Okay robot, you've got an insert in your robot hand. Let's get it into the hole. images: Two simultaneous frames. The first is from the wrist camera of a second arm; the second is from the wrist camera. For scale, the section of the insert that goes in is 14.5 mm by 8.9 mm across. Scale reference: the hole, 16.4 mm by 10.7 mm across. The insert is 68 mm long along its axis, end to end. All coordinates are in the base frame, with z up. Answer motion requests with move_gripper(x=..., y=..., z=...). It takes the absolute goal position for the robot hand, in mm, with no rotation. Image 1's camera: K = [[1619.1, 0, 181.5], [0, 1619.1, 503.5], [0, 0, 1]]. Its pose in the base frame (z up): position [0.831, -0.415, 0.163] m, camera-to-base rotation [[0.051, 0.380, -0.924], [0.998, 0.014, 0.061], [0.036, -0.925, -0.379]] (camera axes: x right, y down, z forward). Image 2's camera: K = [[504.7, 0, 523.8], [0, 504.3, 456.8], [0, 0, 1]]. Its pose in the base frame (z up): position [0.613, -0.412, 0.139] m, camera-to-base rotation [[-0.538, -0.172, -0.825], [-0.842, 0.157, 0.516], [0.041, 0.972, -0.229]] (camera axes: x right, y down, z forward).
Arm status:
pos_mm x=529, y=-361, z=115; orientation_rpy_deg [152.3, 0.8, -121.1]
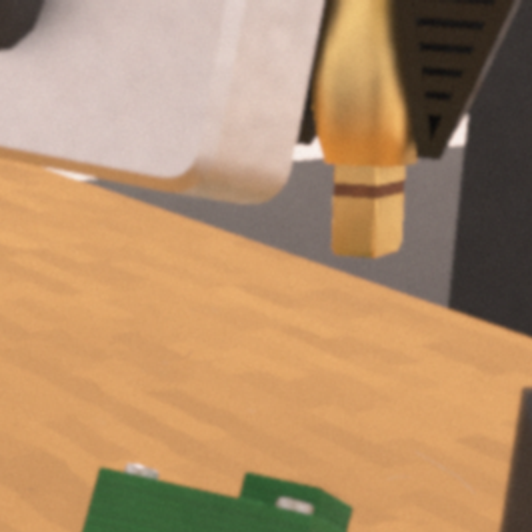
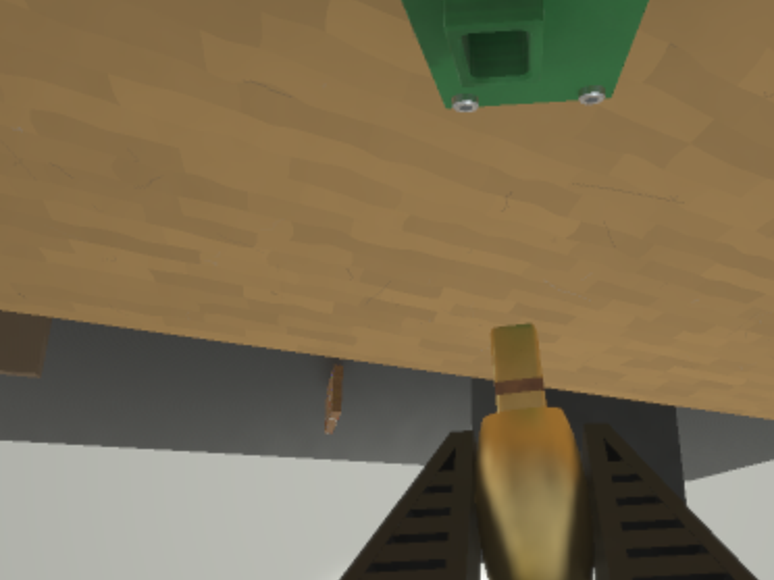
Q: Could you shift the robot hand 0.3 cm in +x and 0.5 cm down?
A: move_gripper(x=532, y=-361, z=110)
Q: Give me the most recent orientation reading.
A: [152.3, 0.8, -121.1]
